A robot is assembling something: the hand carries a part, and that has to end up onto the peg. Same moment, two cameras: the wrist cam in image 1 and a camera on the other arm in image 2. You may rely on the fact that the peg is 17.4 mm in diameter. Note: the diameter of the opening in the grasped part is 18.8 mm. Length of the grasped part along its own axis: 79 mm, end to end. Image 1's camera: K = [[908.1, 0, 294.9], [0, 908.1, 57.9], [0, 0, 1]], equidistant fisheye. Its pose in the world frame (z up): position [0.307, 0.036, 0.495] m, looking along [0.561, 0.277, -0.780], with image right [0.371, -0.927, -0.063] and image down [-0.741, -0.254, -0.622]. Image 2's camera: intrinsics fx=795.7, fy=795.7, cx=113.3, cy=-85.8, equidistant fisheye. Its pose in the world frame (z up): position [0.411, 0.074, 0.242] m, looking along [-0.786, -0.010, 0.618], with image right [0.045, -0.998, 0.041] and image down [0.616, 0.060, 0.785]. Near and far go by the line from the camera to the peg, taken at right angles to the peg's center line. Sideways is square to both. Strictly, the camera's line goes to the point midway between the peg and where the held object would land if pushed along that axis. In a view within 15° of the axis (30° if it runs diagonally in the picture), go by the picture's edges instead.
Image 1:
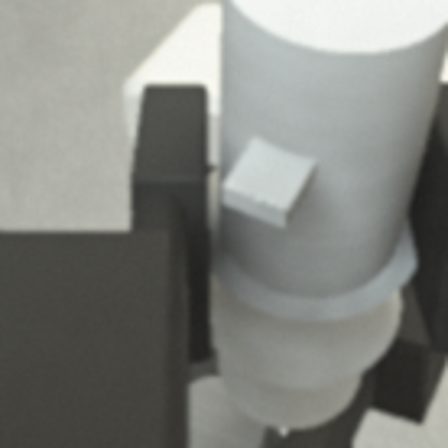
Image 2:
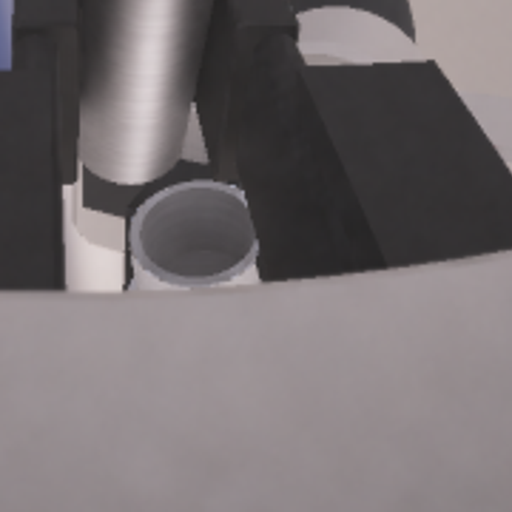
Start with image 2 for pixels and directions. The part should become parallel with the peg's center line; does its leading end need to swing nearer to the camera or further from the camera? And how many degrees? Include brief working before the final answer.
Leading end at (197, 230)
10 mm back along its center line: (200, 265)
If it were straight, that would be at (189, 257)
The difference has a component of 6.9 px nearer to the camera
At about 5.08 px/mm, that's 6.9 / 5.08 = 1.4 mm
Its tail end leans asin(1.4 / 10) = 8° that way, so its leading end points further from the camera
Answer: Nearer, 8°

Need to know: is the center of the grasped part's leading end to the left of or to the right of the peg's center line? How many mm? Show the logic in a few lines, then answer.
Leading end at (197, 230), peg at (128, 137)
Gap along the axis ≈ 11.6 mm
Pushed straight on, it lands at (208, 194)
Its miss has a component of 90.5 px to the right
Scale that way ≈ 6.54 px/mm
Offset = 90.5 / 6.54 = 13.8 mm
Answer: Right, 13.8 mm

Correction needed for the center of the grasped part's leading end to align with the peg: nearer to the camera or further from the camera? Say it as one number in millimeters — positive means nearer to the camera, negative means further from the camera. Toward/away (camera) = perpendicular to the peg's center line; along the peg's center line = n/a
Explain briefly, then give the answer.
Image 2: leading end at (197, 230), peg at (128, 137)
Image 1: leading end at (290, 365), peg at (215, 422)
Let g be the gap along the axis, d the offset away from image 2's camera, and s the offset to the right in image 2
s ≈ 13.8 mm
In image 2 it looks 14.0 mm out along the axis: 0.58 g - 0.81 d + 0.08 s = 14.0
In image 1 it looks 15.0 mm across the axis (right is positive): -0.73 d + 0.68 s = 15.0
Solving: g = 11.5 mm, d = -7.7 mm
Answer: -7.7

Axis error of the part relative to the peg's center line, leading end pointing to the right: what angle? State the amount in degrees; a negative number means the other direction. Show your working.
Leading end at (197, 230)
10 mm back along its center line: (200, 265)
If it were straight, that would be at (189, 257)
The difference has a component of 12.0 px to the right
At about 5.84 px/mm, that's 12.0 / 5.84 = 2.1 mm
Its tail end leans asin(2.1 / 10) = 12° that way, so its leading end points to the left
Answer: -12
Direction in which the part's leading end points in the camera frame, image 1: [-0.07, 0.72, 0.69]
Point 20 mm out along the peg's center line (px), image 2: (120, 201)
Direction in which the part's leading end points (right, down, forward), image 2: [-0.12, -0.87, -0.48]
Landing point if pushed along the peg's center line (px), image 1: (301, 388)
